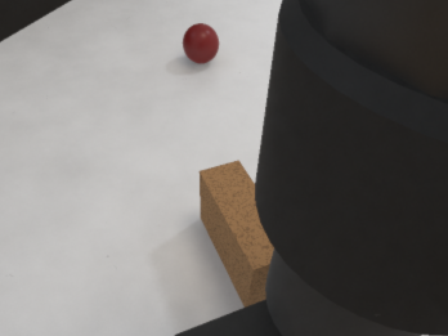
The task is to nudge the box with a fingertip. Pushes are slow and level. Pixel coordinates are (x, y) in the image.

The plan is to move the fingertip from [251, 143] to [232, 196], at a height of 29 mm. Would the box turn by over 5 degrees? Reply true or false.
true
